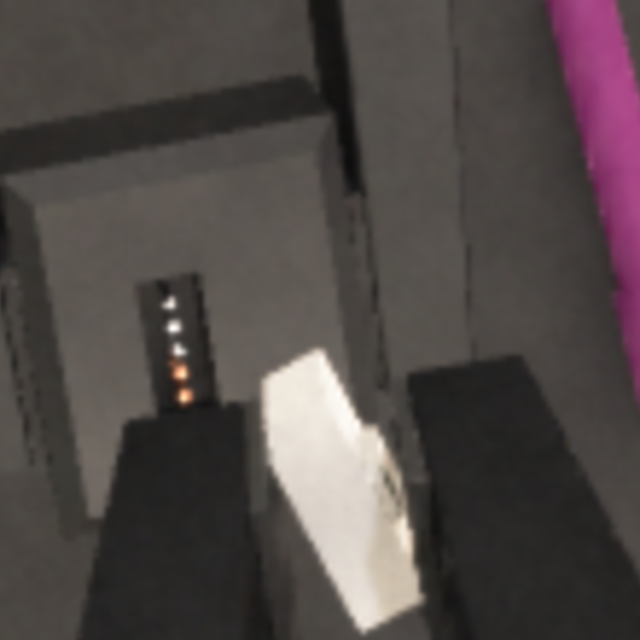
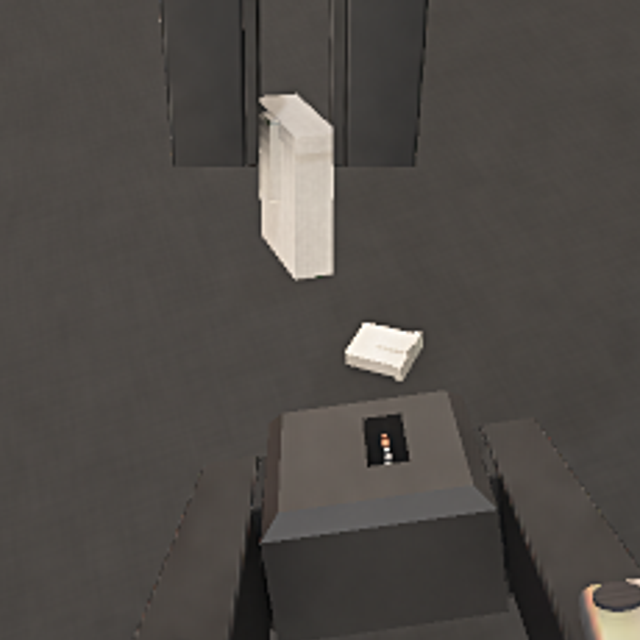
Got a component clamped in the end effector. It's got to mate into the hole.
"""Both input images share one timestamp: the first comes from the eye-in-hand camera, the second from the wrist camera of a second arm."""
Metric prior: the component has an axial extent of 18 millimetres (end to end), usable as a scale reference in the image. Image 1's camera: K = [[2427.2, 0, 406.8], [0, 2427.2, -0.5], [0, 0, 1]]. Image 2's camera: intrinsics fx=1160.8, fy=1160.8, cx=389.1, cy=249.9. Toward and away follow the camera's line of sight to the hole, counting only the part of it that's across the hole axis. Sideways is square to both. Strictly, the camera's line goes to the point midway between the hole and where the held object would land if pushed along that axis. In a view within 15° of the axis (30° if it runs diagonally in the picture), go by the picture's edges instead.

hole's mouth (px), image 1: [180, 357]
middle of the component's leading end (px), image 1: [334, 442]
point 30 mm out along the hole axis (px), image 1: [239, 506]
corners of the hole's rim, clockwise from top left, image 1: [134, 284], [199, 271], [224, 428], [161, 442]
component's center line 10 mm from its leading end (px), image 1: [339, 482]
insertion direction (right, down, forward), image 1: [-0.23, -0.20, 0.95]
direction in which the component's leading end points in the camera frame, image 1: [-0.06, -0.09, 0.99]
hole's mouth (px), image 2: [385, 439]
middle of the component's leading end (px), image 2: [295, 255]
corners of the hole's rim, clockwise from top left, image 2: [362, 418], [401, 413], [410, 461], [367, 467]
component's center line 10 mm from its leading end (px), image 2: [295, 177]
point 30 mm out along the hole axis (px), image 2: [354, 214]
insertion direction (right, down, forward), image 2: [0.12, 0.95, 0.30]
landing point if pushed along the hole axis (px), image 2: [325, 452]
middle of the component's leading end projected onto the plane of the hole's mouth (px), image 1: [270, 320]
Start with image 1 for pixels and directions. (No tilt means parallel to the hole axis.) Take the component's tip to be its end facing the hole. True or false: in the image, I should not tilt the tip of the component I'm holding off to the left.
False
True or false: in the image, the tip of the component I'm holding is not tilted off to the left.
True
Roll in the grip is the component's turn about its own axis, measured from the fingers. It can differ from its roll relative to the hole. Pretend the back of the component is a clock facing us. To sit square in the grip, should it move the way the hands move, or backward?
It should move the way the hands move, 18°.
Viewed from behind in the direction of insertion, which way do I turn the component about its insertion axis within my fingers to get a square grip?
Clockwise
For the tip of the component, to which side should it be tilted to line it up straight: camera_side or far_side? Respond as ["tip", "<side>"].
["tip", "camera_side"]
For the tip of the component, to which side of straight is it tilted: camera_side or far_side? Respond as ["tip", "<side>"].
["tip", "far_side"]
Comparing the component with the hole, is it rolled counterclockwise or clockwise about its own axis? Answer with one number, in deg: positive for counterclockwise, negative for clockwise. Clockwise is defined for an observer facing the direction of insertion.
18
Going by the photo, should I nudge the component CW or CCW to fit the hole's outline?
Nudge it 18° CW.
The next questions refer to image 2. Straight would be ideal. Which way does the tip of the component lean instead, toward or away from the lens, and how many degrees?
Away from the lens, 9°
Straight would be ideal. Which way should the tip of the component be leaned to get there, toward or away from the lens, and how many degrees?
Toward the lens, 9°
